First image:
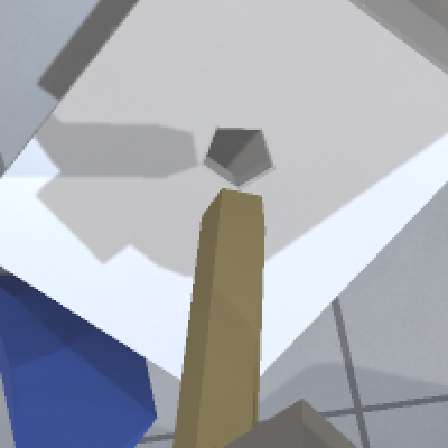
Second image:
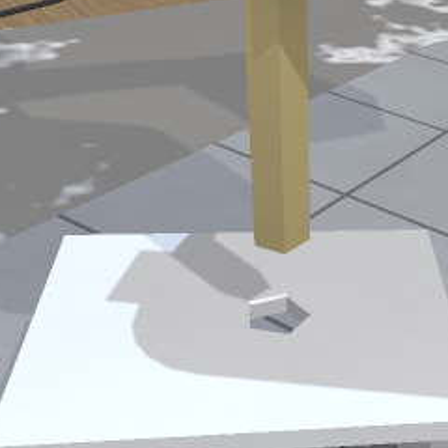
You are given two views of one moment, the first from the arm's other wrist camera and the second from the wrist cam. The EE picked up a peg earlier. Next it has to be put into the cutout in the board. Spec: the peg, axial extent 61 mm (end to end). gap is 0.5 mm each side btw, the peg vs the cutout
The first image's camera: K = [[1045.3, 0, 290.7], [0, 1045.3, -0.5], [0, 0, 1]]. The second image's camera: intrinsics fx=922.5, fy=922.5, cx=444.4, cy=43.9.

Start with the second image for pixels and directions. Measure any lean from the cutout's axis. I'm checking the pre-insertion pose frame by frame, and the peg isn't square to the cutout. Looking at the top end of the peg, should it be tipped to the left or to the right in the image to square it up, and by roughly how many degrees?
To the right, about 3°

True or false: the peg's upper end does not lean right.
true

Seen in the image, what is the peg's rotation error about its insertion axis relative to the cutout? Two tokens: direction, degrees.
clockwise 12

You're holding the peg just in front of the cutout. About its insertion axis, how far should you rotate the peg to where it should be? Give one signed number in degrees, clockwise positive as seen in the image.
-12°

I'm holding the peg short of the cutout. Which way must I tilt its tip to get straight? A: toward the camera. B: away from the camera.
A

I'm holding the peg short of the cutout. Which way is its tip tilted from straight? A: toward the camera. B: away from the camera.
B

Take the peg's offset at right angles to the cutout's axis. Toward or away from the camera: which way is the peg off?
Toward the camera
